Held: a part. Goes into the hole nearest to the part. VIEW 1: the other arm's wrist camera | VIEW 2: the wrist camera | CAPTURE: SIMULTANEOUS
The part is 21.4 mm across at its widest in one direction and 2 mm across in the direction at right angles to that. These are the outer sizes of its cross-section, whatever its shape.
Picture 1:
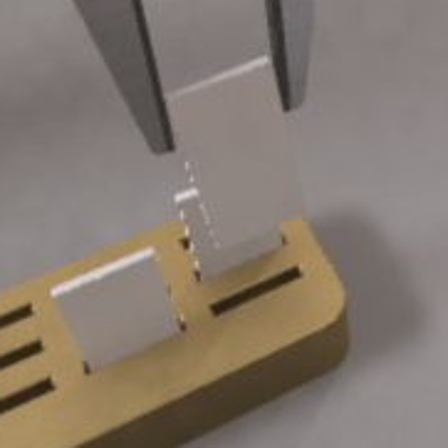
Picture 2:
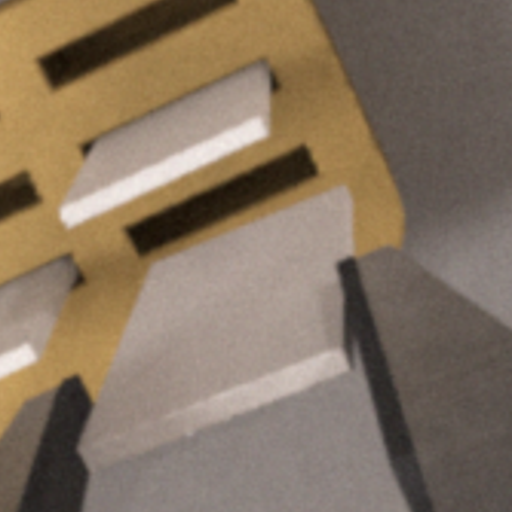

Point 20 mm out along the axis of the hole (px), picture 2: [215, 247]
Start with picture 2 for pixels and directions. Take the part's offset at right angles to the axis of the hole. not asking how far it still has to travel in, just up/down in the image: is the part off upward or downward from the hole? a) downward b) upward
b
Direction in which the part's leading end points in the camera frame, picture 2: [0.09, -0.34, 0.94]
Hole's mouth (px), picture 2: [221, 202]
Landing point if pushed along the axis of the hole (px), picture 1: [273, 282]
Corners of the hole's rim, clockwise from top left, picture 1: [209, 303], [298, 263], [304, 274], [214, 315]
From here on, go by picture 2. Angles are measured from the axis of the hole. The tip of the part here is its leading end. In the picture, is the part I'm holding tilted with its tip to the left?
No
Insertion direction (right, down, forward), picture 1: [0.03, 0.73, 0.68]
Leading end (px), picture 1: [261, 229]
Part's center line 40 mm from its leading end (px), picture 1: [226, 108]
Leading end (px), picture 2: [251, 232]
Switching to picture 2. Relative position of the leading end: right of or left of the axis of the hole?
Right
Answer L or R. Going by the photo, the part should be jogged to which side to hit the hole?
L
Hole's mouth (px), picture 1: [257, 289]
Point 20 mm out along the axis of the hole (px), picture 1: [245, 238]
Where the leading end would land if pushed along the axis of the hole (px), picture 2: [253, 187]
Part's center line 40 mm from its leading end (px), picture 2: [221, 371]
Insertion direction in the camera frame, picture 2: [0.05, -0.32, 0.95]
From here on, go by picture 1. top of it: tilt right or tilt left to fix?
right
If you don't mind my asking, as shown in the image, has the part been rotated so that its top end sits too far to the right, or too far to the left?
Its top end sits 3° too far to the left.
